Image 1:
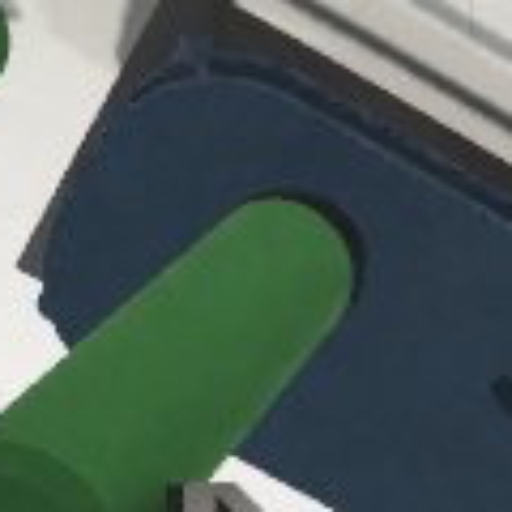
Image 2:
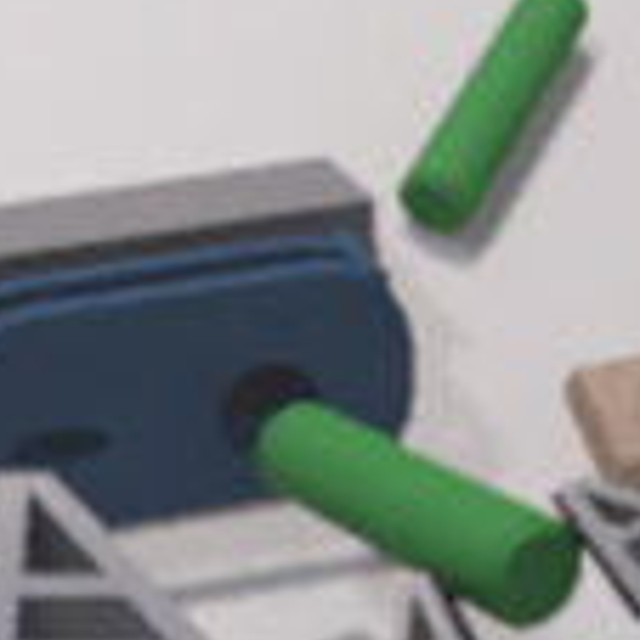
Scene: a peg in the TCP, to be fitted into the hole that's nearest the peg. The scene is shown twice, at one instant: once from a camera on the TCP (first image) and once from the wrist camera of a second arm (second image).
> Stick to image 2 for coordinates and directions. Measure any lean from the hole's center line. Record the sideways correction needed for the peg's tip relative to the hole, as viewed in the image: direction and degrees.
Right, 12°
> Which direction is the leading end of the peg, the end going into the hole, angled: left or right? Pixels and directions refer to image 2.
left
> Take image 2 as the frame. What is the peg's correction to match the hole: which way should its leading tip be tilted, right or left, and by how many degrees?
Right, 12 degrees
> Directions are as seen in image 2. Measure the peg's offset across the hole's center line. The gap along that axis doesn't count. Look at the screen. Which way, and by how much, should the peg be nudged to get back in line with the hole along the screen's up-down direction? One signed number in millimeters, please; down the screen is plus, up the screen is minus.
-3 mm
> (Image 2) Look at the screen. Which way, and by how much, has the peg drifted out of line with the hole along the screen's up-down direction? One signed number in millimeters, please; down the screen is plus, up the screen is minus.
+3 mm
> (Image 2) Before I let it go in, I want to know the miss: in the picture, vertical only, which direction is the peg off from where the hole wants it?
Down
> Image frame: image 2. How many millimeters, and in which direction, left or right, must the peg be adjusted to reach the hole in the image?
2 mm, left
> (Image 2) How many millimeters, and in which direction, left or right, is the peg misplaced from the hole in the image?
2 mm, right
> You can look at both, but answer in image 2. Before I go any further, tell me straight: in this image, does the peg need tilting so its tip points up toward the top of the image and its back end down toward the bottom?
Yes
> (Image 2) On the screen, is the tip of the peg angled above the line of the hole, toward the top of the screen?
No
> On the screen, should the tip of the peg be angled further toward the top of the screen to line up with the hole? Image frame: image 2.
Yes
